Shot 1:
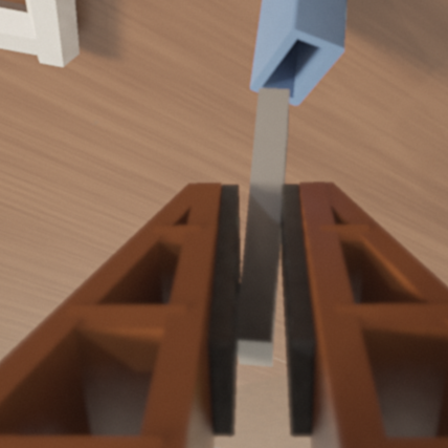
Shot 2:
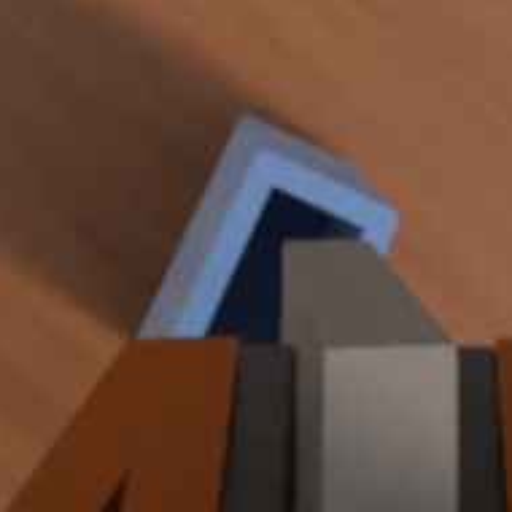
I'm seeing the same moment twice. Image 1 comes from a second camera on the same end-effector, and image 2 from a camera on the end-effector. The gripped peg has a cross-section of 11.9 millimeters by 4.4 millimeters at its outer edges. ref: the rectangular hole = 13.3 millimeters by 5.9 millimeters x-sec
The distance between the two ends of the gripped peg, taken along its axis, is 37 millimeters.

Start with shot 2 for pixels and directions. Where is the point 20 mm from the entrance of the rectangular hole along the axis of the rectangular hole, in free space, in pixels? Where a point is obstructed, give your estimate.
[290, 403]

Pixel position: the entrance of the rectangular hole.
[267, 321]

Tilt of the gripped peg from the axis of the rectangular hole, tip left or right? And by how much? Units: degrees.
1 degree right

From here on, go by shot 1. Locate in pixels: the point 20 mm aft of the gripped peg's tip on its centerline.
[264, 231]

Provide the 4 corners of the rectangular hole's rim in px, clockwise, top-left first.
[297, 38], [331, 51], [293, 98], [261, 87]

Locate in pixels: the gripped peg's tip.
[274, 111]

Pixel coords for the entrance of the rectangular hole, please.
[295, 70]

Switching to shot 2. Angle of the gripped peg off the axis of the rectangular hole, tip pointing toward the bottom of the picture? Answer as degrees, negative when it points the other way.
3

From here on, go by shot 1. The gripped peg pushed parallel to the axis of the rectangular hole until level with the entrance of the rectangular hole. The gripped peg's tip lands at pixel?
[279, 67]

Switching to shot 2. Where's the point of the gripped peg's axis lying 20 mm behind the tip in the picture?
[352, 437]

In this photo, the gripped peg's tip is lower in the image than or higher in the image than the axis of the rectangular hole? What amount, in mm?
0.5 mm lower

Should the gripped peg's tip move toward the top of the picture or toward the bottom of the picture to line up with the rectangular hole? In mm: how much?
0.5 mm up

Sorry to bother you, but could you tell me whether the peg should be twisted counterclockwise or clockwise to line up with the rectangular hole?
Clockwise

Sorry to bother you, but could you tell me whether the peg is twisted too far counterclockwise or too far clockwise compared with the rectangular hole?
Counterclockwise

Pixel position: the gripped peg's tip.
[324, 361]

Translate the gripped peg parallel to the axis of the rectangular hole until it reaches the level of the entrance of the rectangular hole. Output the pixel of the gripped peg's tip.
[311, 329]

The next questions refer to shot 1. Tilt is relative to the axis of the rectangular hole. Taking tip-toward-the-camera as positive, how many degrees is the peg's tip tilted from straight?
3 degrees

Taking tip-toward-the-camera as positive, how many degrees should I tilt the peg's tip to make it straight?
-3 degrees
